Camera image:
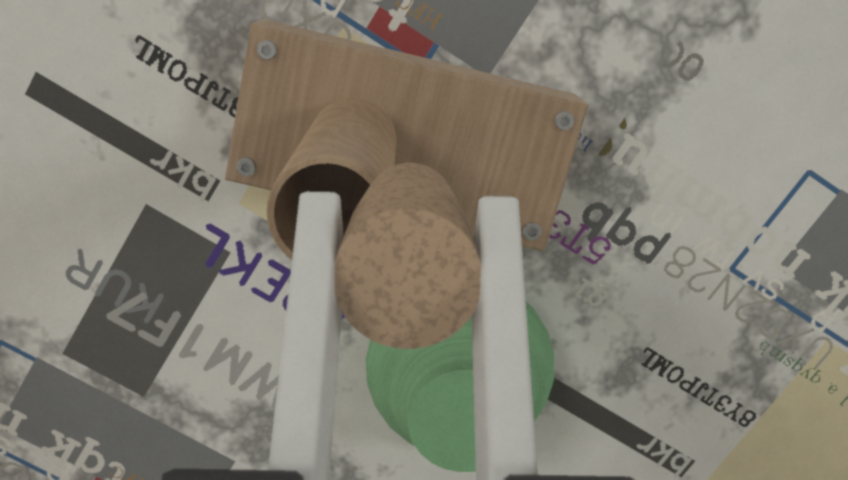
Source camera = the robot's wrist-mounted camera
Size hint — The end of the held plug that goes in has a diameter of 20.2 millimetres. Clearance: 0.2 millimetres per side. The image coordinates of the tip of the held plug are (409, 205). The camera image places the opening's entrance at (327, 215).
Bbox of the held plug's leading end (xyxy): [365, 163, 453, 247]
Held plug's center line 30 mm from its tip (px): (408, 259)
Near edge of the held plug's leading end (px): (418, 163)
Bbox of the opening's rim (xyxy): [273, 163, 380, 265]
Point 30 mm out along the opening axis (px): (308, 269)
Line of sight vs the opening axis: 18°
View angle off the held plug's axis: 16°
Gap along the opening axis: 4.2 mm
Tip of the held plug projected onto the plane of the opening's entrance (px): (410, 200)
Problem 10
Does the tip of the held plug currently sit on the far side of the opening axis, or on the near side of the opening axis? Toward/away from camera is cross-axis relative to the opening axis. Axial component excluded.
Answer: Near side
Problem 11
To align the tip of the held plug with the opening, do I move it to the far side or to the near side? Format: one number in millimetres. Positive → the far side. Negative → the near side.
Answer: +6.2
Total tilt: 0°
